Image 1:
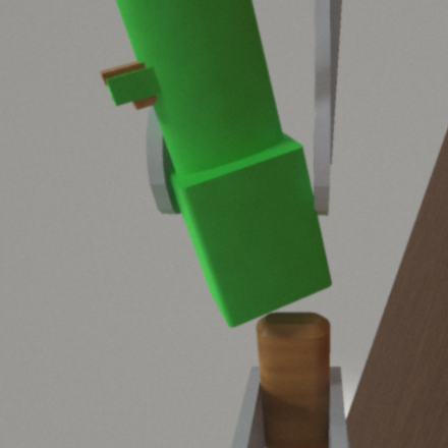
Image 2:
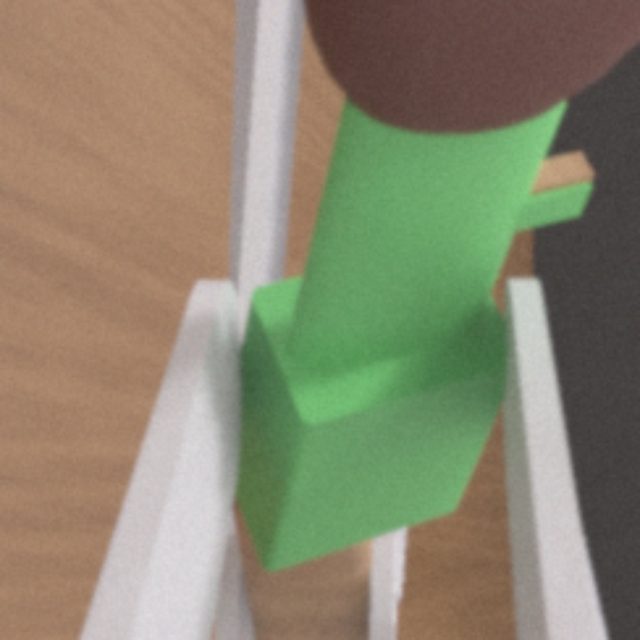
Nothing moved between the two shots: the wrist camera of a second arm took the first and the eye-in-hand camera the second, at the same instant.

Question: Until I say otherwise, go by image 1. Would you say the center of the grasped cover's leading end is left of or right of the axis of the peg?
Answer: left

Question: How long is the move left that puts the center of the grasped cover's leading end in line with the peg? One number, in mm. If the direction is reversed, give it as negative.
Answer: -3

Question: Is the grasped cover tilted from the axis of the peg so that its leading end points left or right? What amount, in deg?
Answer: right, 11°

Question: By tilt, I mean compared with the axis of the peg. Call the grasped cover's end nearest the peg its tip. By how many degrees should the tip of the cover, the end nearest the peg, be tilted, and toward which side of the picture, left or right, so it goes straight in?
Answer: 11° to the left

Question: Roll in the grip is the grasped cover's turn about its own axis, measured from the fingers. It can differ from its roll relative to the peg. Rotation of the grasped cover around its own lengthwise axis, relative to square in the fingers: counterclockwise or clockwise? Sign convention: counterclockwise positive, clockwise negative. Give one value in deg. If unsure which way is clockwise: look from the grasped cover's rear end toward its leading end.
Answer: +24

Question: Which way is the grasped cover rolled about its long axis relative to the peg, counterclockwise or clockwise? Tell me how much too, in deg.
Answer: counterclockwise, 25°

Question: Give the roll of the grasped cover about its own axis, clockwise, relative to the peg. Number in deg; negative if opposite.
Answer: -25

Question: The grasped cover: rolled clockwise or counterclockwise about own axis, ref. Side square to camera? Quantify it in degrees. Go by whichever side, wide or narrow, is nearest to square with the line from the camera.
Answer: counterclockwise, 12°

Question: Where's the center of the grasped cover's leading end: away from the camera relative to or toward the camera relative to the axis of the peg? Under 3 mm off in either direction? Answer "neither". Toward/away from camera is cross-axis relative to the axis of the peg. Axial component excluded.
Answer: neither
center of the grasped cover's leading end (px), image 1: (270,290)
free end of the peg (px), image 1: (293,318)
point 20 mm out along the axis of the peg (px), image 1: (289,200)
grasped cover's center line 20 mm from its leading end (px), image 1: (235,169)
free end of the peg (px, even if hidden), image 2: (299,483)
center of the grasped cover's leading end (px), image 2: (338,480)
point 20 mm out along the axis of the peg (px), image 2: (286,349)
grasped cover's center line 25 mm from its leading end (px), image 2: (395,300)
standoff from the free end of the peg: 4 mm
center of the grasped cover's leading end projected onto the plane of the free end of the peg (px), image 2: (339,504)
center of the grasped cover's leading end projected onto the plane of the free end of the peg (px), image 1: (271,311)

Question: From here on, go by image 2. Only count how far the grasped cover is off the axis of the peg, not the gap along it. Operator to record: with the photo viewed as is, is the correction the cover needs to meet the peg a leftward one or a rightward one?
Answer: Leftward

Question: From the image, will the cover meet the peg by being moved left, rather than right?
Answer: Yes
